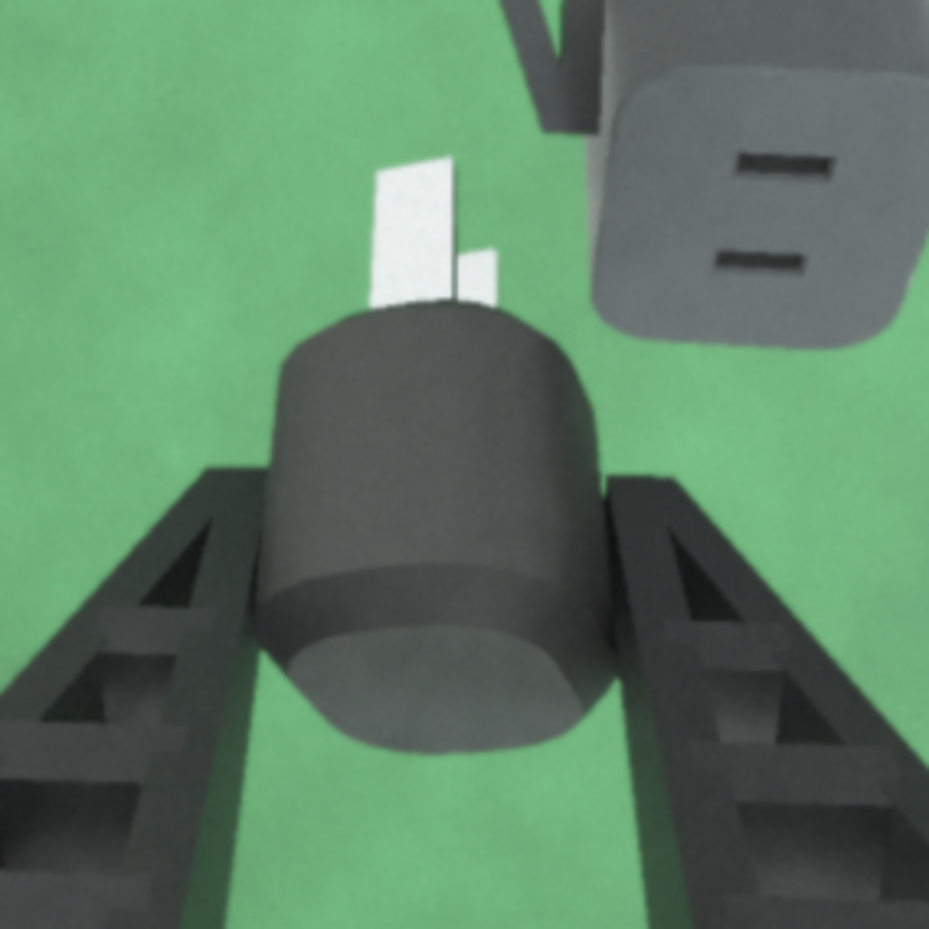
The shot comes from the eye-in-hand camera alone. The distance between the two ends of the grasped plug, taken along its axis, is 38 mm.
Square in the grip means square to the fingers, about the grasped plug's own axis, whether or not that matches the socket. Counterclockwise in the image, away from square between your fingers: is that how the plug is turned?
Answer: Yes

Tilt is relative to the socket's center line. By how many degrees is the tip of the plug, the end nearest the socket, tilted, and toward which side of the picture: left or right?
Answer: 3° to the left

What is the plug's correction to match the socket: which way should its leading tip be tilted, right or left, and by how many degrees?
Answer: Right, 3 degrees

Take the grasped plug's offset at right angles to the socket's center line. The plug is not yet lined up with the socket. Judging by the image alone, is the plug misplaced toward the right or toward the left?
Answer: Toward the left

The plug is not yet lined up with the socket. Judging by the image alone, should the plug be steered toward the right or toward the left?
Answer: Toward the right

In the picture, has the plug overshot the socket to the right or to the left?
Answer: It has overshot to the left.

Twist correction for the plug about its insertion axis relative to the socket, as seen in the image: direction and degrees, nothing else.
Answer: clockwise 18°
